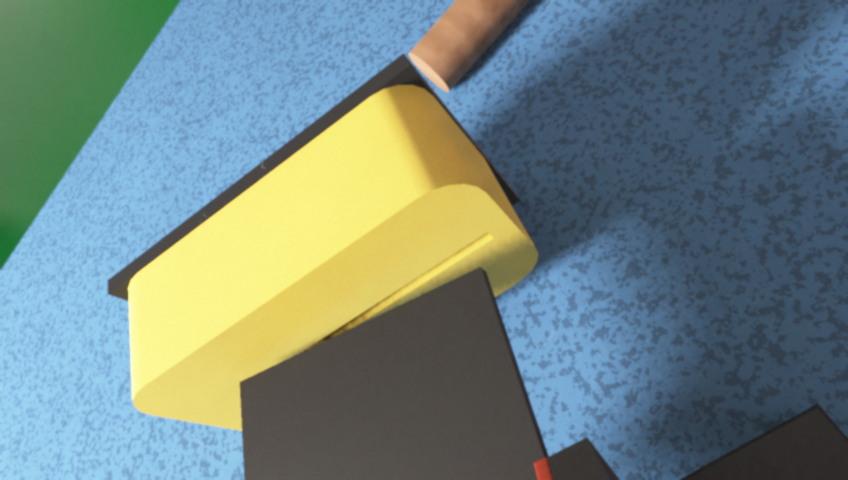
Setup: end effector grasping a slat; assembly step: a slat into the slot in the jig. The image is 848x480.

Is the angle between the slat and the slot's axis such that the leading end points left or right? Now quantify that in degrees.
right, 6°
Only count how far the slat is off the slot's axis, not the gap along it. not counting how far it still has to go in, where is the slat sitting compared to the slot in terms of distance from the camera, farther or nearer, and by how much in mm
nearer, 4.7 mm
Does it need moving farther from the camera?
Yes.
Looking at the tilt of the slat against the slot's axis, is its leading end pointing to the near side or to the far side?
near side
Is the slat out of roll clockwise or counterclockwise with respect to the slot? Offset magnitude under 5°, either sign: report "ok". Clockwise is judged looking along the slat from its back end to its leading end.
ok
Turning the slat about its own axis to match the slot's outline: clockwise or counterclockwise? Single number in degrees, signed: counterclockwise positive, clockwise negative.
1
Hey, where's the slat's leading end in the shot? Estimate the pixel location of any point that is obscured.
(354, 329)
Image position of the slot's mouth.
(375, 309)
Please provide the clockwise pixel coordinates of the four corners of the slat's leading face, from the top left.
(239, 381), (480, 266), (486, 271), (248, 384)
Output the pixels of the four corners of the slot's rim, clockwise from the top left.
(267, 373), (487, 232), (493, 238), (277, 376)
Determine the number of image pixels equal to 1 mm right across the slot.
4.5
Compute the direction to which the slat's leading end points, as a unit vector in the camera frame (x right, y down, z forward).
[-0.22, -0.81, 0.55]
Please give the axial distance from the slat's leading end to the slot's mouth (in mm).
6.0 mm
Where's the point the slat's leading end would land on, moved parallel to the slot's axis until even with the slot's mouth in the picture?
(347, 306)
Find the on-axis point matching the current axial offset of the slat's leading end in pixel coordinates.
(382, 331)
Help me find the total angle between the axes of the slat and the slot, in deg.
7°
